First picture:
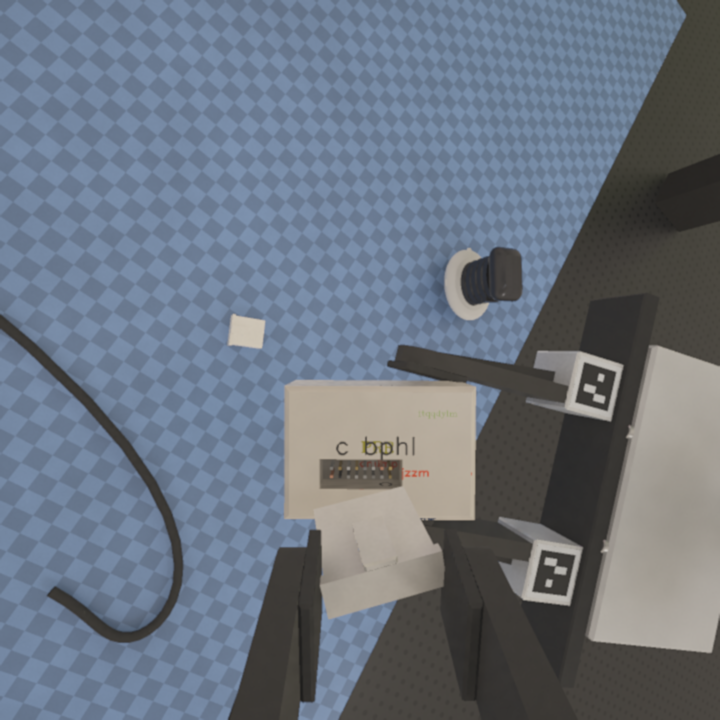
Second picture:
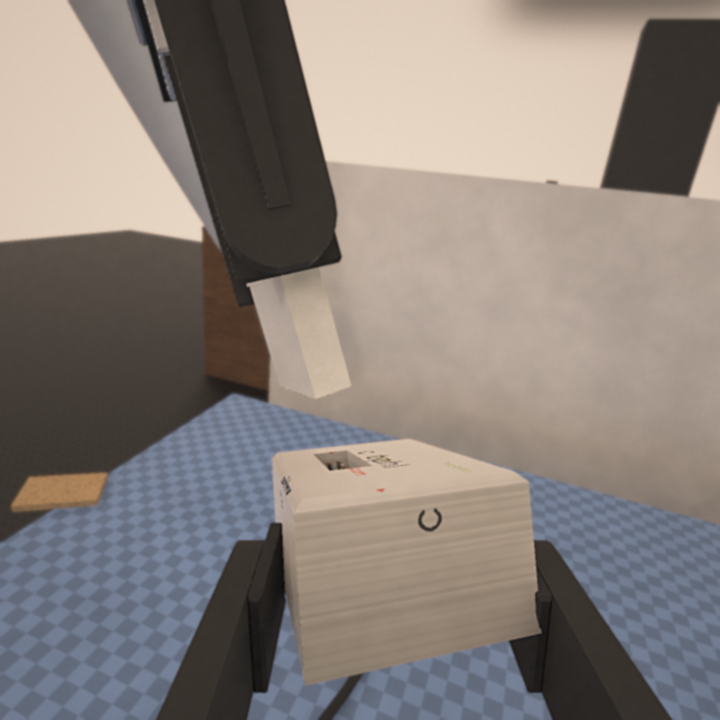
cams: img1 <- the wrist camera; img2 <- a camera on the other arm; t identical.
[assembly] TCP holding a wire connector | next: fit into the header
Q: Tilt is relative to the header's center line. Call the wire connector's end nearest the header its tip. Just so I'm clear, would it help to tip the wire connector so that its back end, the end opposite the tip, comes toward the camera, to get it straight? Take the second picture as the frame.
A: No
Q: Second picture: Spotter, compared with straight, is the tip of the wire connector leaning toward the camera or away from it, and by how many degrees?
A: Away from the camera, 12.5°
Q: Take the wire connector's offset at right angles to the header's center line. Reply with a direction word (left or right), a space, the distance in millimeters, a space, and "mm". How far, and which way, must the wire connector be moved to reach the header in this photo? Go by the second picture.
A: right 3.9 mm
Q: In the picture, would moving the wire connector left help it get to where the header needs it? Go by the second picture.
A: No
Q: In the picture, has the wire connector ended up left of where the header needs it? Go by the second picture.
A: Yes
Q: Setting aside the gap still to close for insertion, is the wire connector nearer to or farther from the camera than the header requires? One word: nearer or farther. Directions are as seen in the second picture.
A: nearer
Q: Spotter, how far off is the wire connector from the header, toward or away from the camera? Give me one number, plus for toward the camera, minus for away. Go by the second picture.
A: +0.7 mm
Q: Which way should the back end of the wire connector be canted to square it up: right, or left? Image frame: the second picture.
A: It should be canted right.
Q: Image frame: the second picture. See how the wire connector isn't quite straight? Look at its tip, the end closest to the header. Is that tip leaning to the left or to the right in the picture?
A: Right
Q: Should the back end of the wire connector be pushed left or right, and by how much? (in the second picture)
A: Right, 11.6°
